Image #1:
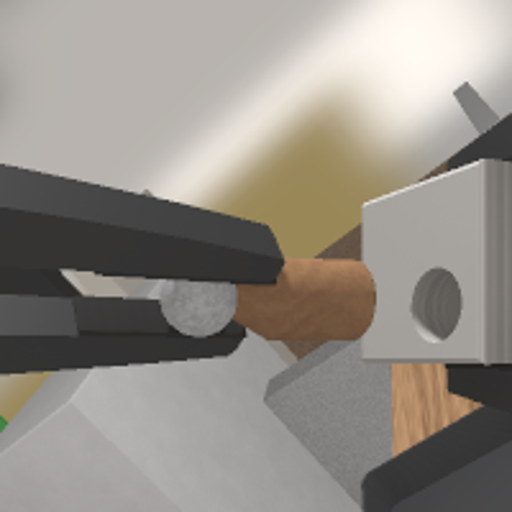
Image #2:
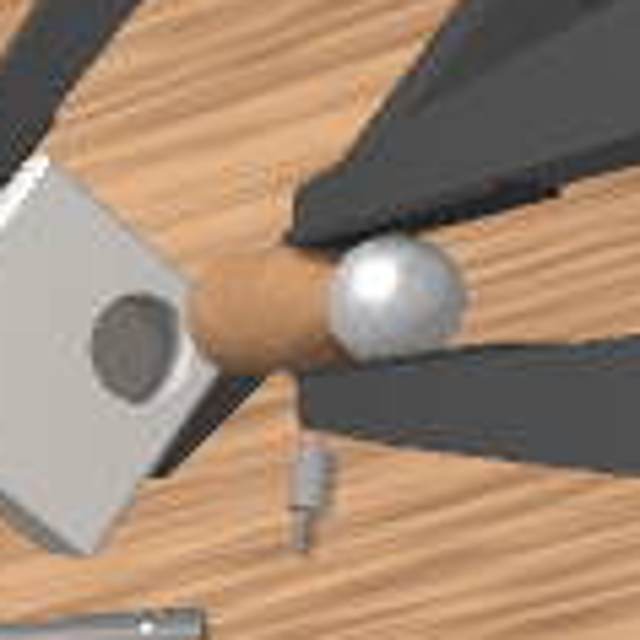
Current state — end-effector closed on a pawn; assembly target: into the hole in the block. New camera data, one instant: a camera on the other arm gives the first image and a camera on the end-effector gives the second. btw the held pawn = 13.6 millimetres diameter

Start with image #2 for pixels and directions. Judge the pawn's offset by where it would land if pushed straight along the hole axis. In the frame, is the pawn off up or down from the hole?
up
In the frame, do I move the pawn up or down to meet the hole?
down
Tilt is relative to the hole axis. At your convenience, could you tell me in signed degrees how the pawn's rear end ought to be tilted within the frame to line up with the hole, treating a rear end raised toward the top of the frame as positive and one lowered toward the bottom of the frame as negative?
+3°
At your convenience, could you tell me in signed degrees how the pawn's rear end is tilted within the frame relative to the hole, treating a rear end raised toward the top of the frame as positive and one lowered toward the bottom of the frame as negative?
-3°
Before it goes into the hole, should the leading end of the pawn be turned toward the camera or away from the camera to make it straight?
toward
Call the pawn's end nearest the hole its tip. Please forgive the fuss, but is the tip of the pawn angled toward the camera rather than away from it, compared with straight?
No
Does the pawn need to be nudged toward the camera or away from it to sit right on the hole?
Toward it
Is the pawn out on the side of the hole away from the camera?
Yes
